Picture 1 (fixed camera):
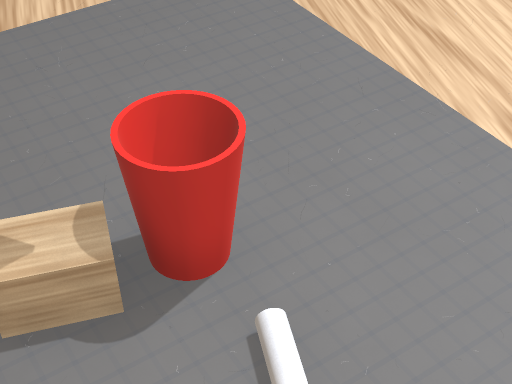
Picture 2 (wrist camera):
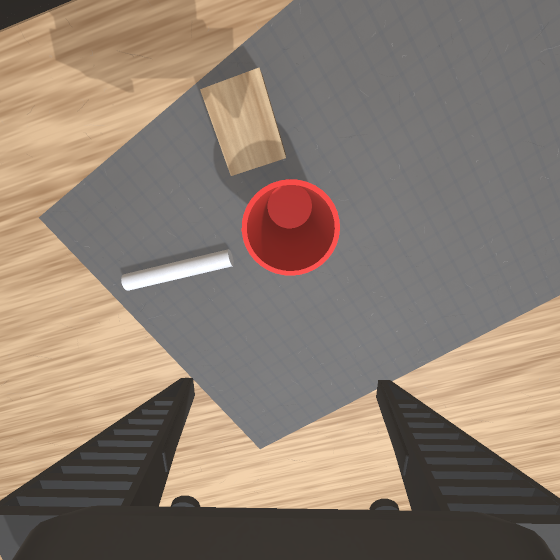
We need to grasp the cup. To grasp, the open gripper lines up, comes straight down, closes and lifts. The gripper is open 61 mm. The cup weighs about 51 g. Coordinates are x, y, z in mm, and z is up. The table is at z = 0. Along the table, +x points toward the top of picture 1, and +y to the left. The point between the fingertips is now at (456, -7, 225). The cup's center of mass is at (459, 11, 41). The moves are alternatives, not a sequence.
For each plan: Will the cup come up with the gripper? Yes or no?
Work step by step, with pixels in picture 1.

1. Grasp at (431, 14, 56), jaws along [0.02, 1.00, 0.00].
Open fingertips: (110, 210) and (235, 212)
Their height above the table: 56 mm
Way in: clear.
The fingers overlap it by 30 mm from their tips.
They meet a corner or a slope.
That's too steep for friction to hold.
Answer: No

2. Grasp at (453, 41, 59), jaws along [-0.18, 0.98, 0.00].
Open fingertips: (62, 186) and (182, 171)
Their height above the table: 59 mm
Way in: clear.
The fingers overlap it by 27 mm from their tips.
Width at the pads: 6 mm
Once gripped, the pads press on it head-on.
Weight: about 51 g
Center of mass: (184, 195), 30 mm horizontally from the middle of where it's gripped
The pads can hold that.
Answer: Yes

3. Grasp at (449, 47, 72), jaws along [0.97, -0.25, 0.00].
Open fingertips: (80, 204) and (129, 127)
Their height above the table: 72 mm
Way in: a finger hits the cup at (128, 106).
Answer: No
